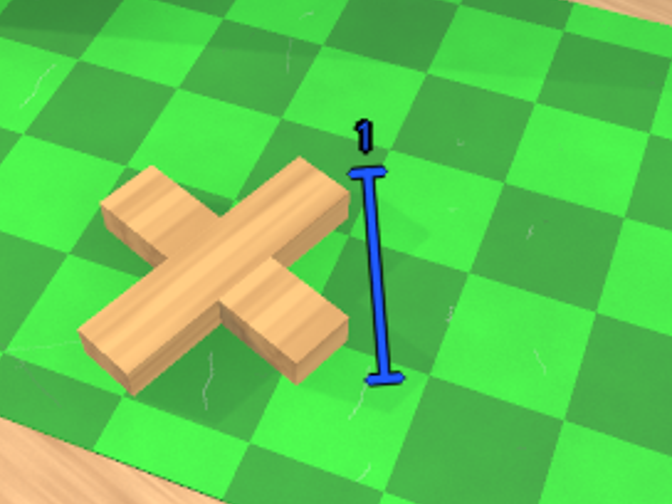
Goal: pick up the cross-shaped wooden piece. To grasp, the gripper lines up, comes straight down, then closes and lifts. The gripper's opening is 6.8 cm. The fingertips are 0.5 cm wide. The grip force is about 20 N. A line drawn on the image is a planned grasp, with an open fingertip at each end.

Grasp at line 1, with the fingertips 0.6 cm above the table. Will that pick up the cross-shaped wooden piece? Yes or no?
No
